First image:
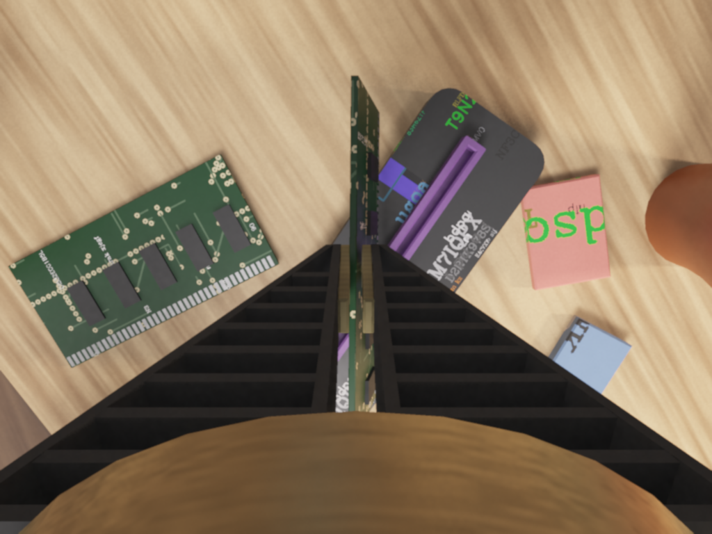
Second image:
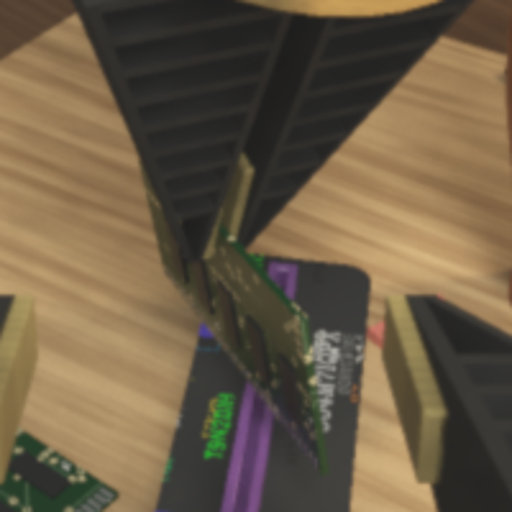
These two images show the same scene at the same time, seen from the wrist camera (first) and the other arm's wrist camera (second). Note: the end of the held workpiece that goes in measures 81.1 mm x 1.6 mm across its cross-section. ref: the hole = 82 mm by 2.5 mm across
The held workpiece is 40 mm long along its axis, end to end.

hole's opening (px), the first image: (390, 266)
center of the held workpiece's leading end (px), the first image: (375, 256)
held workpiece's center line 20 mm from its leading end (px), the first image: (365, 260)
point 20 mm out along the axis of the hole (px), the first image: (394, 279)
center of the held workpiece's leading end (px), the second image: (237, 362)
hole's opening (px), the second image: (262, 382)
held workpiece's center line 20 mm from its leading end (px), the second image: (223, 291)
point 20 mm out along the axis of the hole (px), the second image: (267, 314)
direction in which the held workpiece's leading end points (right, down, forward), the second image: [0.16, 0.76, 0.64]
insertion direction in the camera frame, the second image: [-0.02, 0.74, 0.67]
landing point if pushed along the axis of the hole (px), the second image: (236, 377)
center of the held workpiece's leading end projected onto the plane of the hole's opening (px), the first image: (375, 253)

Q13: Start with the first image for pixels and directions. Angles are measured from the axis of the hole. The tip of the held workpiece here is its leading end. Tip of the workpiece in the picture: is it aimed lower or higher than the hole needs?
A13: lower

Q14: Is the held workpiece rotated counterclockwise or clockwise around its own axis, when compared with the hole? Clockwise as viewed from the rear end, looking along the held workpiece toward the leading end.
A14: counterclockwise

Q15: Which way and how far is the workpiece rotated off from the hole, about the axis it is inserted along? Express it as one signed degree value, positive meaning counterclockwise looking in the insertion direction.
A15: +33.8°

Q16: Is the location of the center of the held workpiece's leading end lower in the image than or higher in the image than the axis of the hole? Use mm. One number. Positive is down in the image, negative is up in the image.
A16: -4

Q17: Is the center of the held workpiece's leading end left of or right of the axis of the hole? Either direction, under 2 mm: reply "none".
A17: left

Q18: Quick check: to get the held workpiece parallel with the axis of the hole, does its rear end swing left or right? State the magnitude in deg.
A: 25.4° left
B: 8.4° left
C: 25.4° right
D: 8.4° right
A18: D

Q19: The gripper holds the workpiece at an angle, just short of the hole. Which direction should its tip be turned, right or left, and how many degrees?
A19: Left, 8.4 degrees

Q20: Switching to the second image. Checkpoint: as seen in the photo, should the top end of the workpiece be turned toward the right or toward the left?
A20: right

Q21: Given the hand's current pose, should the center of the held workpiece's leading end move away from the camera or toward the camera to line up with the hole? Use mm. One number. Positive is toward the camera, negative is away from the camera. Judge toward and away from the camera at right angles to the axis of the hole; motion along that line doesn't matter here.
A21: 1

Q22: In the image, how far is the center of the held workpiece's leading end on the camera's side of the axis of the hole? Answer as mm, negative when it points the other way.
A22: -1
